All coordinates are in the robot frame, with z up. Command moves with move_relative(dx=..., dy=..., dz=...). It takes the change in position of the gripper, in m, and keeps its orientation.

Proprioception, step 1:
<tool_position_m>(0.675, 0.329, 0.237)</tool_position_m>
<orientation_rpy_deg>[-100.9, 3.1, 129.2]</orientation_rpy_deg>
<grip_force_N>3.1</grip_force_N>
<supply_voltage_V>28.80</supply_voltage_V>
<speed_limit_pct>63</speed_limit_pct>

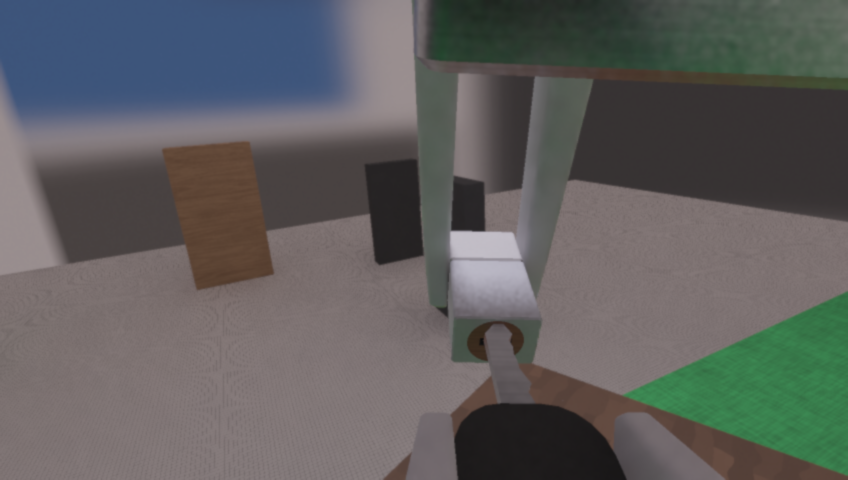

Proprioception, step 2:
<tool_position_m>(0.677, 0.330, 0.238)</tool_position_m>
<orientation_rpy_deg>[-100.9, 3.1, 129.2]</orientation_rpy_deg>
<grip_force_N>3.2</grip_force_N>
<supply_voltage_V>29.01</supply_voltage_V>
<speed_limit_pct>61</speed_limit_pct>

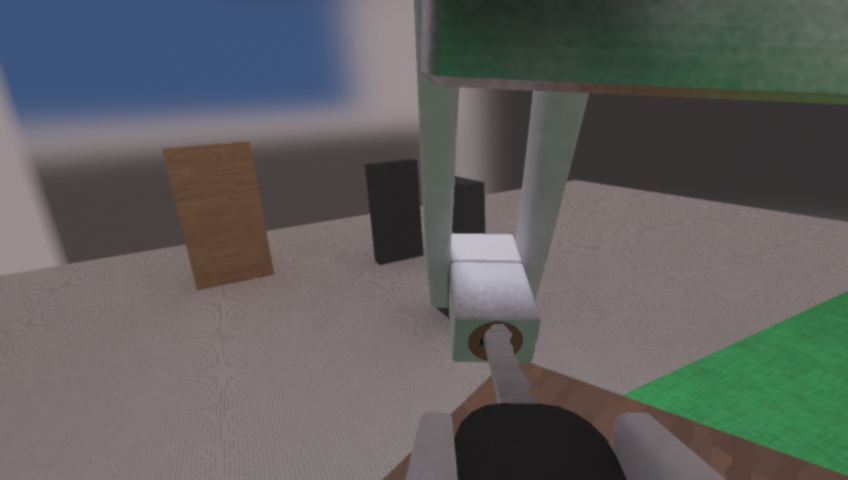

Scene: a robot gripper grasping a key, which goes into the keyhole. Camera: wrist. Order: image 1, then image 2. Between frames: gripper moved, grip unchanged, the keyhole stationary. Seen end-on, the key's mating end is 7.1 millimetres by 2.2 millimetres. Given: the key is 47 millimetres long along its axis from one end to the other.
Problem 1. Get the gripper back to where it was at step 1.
move_relative(dx=-0.002, dy=-0.001, dz=-0.001)
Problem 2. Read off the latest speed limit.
61%
